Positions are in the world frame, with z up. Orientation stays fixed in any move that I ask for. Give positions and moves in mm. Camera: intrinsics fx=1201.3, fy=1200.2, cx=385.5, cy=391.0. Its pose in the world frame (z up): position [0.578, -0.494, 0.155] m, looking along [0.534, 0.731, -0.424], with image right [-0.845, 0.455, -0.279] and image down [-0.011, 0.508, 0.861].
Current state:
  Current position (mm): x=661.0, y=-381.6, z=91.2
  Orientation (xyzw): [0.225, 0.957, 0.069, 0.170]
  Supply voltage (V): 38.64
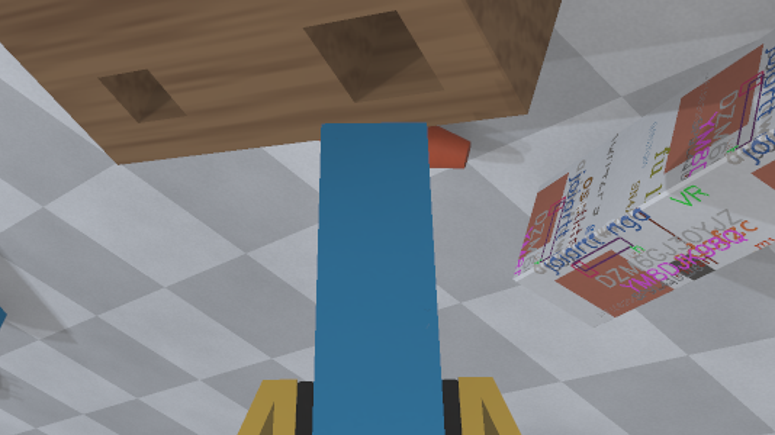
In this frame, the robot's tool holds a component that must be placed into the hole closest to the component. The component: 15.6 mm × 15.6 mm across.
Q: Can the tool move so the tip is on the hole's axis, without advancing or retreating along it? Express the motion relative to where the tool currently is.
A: x=-1.5, y=-9.9, z=0.0
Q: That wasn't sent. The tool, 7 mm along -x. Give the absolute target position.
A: x=654.0, y=-381.6, z=91.2
